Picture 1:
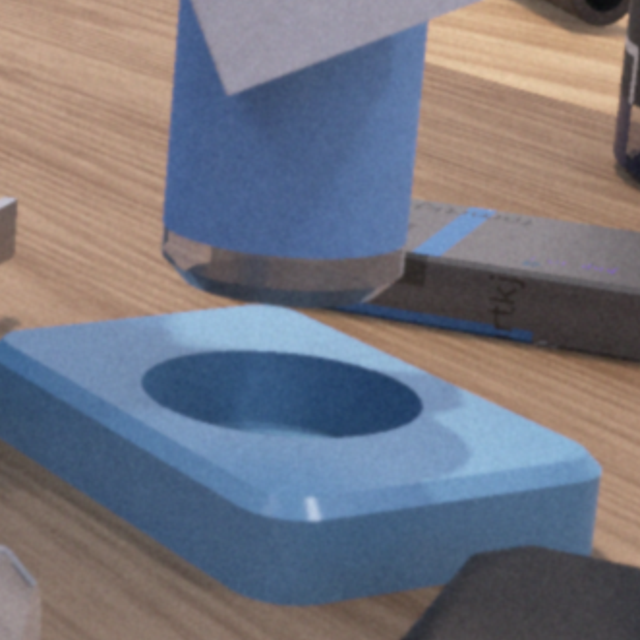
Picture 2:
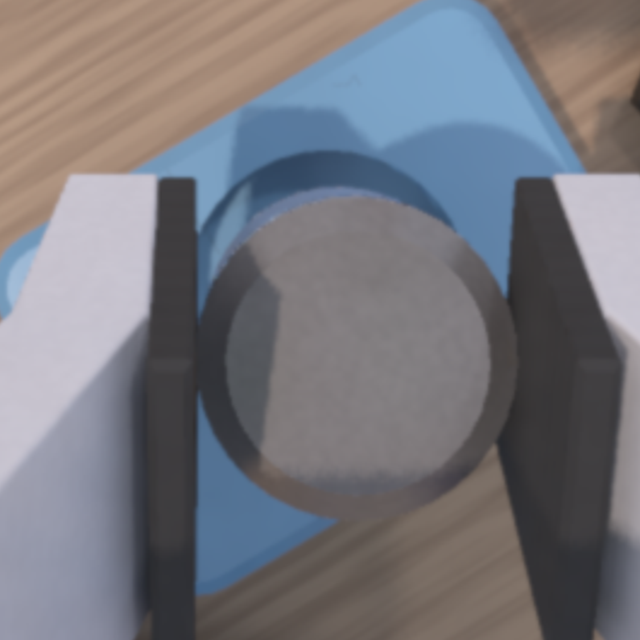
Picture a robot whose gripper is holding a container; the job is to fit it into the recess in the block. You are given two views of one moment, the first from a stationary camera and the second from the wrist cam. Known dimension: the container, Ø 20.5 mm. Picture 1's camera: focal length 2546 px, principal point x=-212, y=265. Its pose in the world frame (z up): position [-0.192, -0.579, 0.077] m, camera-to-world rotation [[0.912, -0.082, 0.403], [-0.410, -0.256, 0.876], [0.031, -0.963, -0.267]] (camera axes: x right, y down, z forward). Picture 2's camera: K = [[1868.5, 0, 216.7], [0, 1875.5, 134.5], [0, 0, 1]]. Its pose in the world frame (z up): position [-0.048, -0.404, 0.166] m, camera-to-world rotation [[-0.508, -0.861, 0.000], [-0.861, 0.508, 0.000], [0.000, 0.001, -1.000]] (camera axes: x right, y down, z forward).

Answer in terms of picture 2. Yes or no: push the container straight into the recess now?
Yes. It's lined up and straight, so push it straight in.
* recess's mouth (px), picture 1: x=280, y=391
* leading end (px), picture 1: x=279, y=282
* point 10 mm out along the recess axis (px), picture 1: x=290, y=281
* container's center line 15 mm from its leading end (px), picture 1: x=294, y=110
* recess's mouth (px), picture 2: x=328, y=293
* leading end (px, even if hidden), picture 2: x=336, y=316
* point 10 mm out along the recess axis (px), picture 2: x=335, y=304
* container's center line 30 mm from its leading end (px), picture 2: x=356, y=360
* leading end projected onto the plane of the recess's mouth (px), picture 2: x=329, y=304
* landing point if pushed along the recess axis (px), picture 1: x=269, y=391
